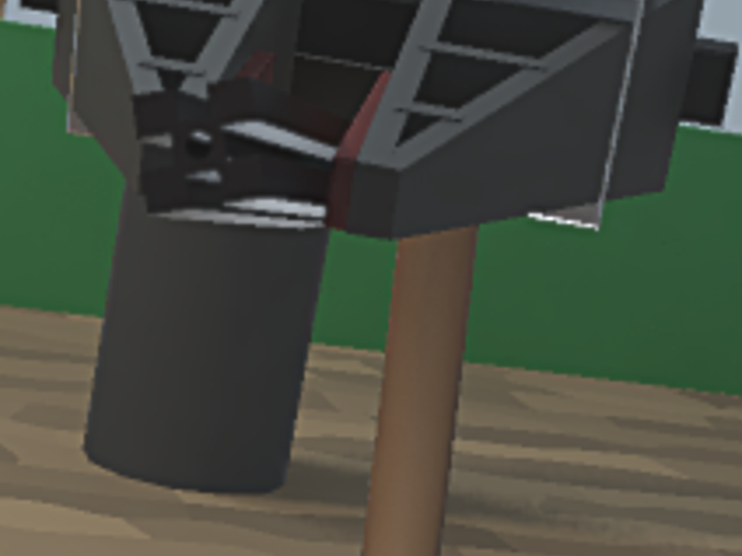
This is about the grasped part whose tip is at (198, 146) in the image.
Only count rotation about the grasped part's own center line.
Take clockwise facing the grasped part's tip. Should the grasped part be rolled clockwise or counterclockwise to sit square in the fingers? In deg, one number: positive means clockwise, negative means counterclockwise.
+18
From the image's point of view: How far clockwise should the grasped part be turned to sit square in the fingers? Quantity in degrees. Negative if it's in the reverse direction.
+18
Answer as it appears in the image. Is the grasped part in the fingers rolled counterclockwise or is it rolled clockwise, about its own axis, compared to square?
Counterclockwise
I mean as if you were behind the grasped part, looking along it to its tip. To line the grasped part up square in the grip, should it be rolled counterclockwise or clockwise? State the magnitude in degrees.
18 degrees counterclockwise
